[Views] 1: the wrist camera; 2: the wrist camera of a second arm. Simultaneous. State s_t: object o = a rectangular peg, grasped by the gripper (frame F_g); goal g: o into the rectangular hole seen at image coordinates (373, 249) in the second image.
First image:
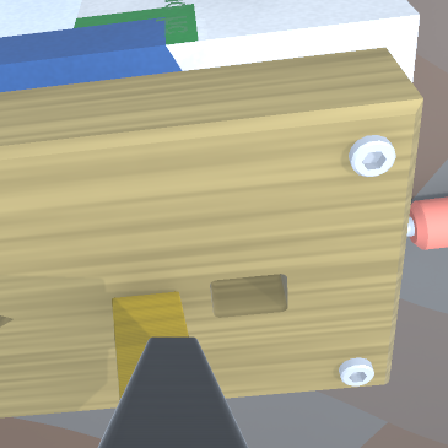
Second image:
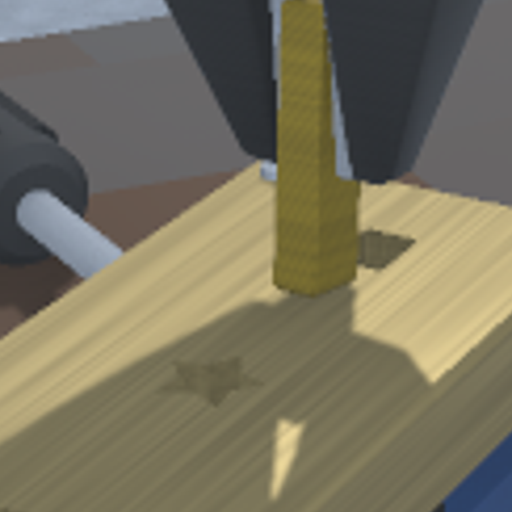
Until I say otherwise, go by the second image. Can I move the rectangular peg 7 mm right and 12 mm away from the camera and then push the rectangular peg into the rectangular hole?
Not yet. Swing the rectangular peg's rear end 8 degrees towards the camera, pivoting on its tip. Twist it 7 degrees counterclockwise, as seen from its rear end. Then make that move, and push it straight in.
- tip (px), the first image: [145, 308]
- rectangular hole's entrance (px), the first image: [249, 296]
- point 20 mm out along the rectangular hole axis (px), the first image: [272, 444]
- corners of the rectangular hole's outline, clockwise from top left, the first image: [209, 280], [287, 273], [288, 311], [214, 318]
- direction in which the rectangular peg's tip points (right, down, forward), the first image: [-0.14, -0.51, 0.85]
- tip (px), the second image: [315, 286]
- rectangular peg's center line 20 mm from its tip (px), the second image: [320, 114]
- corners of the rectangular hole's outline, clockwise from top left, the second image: [327, 259], [366, 228], [419, 240], [381, 271]
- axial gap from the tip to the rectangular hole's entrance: 1 mm
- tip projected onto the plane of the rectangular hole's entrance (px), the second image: [315, 292]
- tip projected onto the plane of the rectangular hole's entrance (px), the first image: [145, 303]
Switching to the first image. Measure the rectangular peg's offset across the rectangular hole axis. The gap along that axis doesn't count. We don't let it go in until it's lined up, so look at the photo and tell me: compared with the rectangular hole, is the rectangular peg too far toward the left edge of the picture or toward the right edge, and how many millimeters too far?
Toward the left edge, 13 mm
